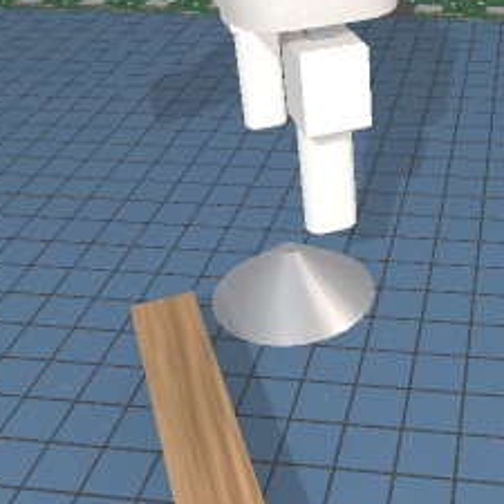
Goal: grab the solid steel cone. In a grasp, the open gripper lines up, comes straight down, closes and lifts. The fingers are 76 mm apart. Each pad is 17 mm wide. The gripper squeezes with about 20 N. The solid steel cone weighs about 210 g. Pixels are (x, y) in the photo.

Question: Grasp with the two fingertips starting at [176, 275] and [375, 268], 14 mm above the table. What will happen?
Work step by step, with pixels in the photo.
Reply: Way in: clear.
The fingers overlap it by 8 mm from their tips.
They meet a corner or a slope.
That's too steep for friction to hold.
Answer: It slips out of the fingers as they lift.
